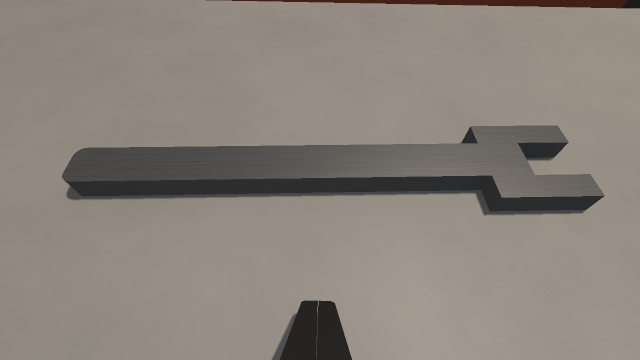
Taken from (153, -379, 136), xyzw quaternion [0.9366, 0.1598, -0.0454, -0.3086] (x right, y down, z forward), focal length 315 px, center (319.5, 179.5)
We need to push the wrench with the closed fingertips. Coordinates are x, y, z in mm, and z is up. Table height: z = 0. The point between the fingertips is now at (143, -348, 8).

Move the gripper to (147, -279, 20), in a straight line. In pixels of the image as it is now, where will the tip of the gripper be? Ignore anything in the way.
(372, 161)

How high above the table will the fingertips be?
20 mm

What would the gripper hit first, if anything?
Nothing

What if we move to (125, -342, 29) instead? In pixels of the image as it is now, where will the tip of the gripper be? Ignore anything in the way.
(276, 258)
